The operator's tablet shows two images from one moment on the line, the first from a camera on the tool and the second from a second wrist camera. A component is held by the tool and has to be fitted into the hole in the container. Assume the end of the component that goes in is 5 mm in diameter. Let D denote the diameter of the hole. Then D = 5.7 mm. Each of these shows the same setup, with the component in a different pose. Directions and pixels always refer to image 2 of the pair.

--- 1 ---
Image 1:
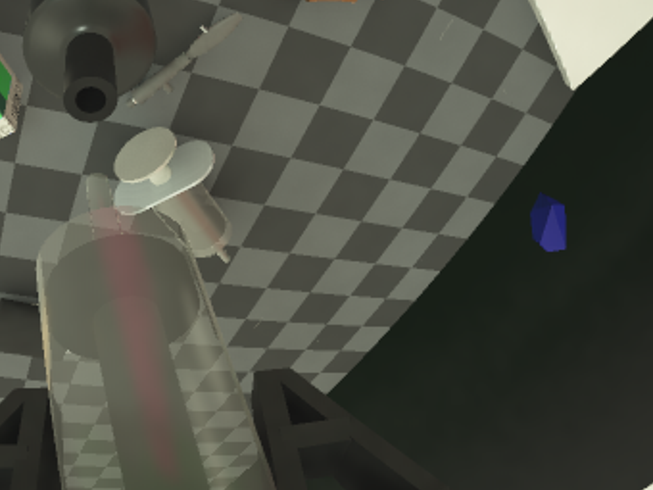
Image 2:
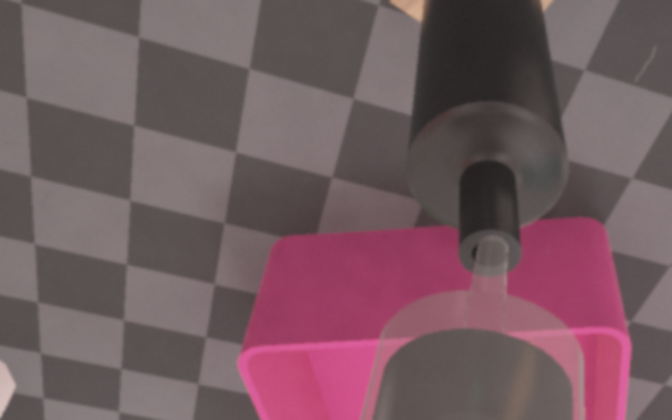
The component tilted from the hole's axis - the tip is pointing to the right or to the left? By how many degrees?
Right, 6 degrees
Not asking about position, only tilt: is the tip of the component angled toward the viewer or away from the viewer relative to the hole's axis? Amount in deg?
0 degrees
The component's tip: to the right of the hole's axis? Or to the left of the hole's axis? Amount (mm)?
Right, 1 mm
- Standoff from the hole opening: 10 mm

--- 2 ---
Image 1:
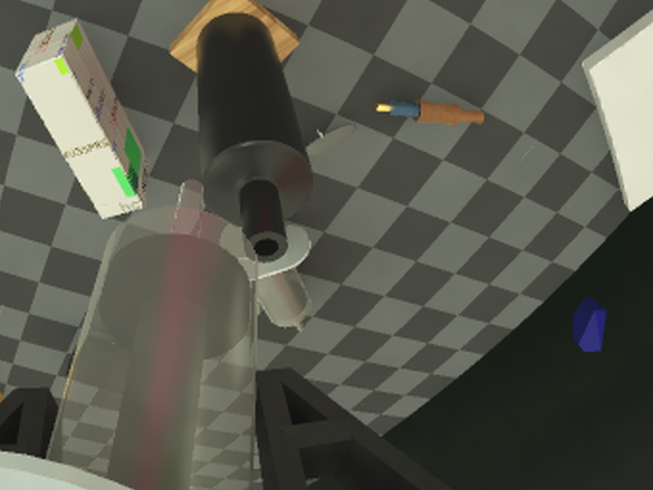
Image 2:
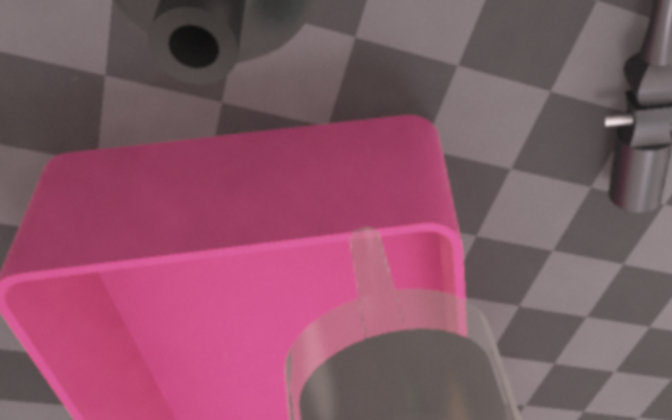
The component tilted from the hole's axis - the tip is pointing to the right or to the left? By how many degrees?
Left, 6 degrees
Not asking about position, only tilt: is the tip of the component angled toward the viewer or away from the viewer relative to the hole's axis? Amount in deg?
Toward, 1 degree
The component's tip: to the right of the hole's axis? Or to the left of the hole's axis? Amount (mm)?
Right, 21 mm
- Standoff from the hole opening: 9 mm
